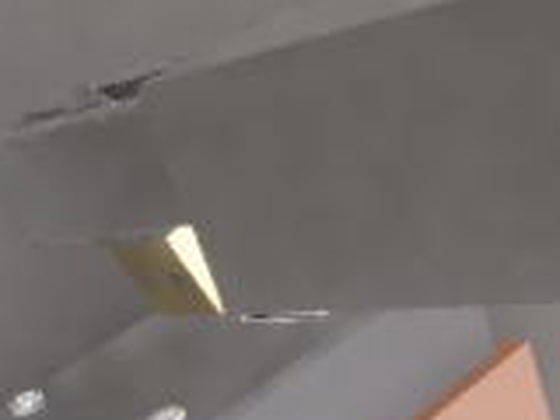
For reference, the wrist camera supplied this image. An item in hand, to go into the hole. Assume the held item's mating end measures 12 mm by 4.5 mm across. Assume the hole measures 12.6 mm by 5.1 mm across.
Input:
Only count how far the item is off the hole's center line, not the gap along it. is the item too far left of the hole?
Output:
yes

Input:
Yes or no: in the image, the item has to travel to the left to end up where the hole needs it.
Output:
No

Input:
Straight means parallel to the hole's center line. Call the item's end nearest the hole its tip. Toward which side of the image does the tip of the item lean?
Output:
Right

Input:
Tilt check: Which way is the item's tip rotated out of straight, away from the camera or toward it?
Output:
The tip is rotated 10° away from the camera.

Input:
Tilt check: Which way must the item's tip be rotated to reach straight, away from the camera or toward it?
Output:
The tip must be rotated 10° toward the camera.

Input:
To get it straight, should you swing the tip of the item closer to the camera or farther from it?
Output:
closer
